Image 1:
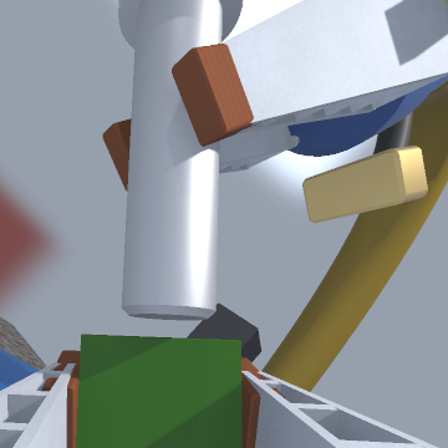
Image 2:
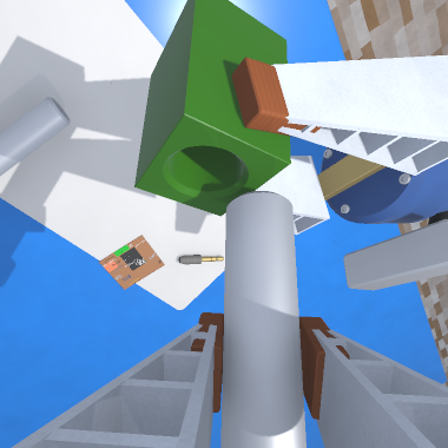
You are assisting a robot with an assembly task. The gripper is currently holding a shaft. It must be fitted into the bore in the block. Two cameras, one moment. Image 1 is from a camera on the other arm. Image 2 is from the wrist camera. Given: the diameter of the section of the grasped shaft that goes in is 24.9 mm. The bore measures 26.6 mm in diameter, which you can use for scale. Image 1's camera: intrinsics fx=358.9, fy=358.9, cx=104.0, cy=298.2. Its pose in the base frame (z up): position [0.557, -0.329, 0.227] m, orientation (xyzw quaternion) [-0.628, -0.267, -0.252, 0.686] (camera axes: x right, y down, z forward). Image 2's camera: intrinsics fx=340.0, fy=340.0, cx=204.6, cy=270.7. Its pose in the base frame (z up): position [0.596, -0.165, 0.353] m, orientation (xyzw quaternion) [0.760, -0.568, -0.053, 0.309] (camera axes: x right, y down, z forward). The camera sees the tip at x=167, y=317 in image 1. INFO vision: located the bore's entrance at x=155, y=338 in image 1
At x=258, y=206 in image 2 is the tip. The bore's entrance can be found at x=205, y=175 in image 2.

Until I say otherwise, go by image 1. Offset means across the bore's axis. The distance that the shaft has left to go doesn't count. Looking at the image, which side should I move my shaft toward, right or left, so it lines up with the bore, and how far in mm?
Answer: Left, 3.4 mm
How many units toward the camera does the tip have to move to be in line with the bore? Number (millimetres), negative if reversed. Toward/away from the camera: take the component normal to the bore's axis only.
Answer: -23.0
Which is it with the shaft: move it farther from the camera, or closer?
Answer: Move it farther from the camera, 23.0 mm.
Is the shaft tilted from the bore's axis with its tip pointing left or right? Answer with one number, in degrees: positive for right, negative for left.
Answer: -1
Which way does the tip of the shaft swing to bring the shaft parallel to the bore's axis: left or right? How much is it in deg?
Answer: 1 degree right
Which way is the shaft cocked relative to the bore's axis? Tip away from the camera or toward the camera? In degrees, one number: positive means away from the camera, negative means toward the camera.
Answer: 0
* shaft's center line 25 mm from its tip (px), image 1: x=170, y=227
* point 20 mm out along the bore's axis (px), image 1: x=156, y=278
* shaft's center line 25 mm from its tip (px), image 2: x=259, y=267
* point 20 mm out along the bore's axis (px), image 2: x=202, y=225
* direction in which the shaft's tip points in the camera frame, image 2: [0.04, -0.94, 0.35]
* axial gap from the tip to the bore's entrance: 5.3 mm
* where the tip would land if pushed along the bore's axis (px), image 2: x=258, y=194
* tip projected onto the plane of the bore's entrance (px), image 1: x=167, y=337
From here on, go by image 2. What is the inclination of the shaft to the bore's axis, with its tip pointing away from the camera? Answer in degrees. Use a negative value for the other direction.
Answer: 1
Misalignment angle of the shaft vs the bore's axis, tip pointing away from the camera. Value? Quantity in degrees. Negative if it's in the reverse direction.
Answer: 1
